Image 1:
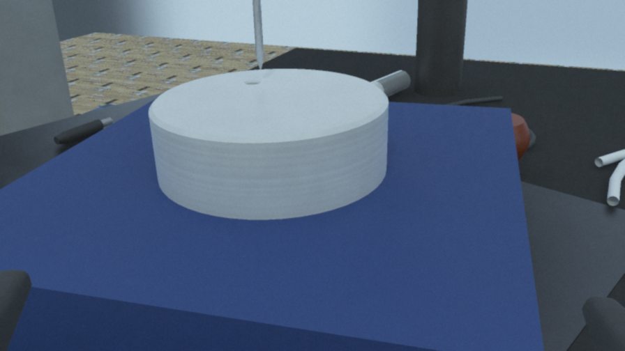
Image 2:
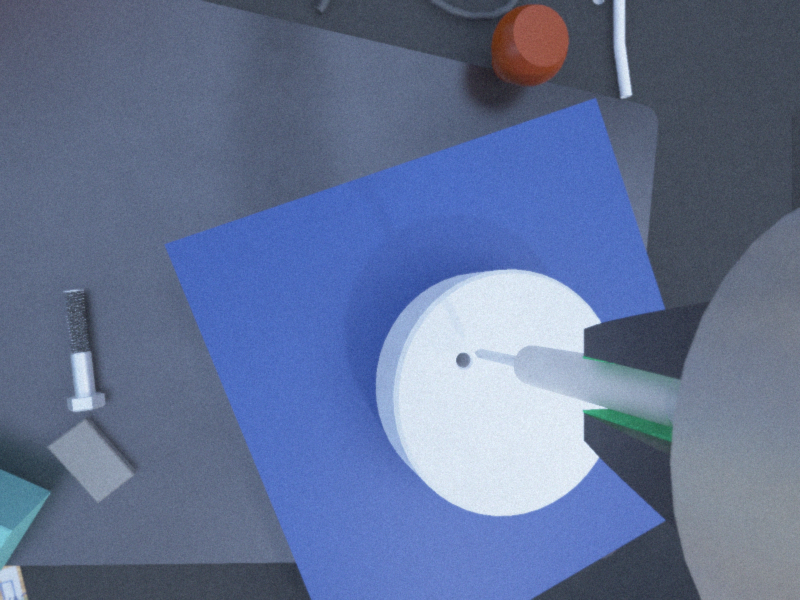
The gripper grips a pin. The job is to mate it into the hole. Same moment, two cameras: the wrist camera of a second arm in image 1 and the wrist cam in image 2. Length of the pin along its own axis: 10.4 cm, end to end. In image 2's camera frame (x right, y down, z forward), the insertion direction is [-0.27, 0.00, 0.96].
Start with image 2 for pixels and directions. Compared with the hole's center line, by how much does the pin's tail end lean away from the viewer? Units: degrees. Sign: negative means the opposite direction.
0.0
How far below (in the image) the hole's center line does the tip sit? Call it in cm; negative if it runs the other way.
-0.38
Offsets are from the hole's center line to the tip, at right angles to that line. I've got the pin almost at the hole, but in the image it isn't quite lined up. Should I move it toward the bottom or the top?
bottom
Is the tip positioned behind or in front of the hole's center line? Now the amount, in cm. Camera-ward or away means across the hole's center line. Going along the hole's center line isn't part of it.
0.12 cm behind
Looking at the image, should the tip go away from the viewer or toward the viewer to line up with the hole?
toward
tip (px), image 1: x=260, y=69
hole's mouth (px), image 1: x=252, y=82
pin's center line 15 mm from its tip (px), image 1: x=258, y=33
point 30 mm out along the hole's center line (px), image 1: x=247, y=10
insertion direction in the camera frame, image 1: [0.03, 0.91, 0.40]
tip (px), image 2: x=475, y=352
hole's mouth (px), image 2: x=464, y=360
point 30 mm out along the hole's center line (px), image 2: x=499, y=370
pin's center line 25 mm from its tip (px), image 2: x=506, y=359
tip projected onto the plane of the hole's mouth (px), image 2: x=469, y=351
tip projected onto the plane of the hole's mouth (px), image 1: x=261, y=81
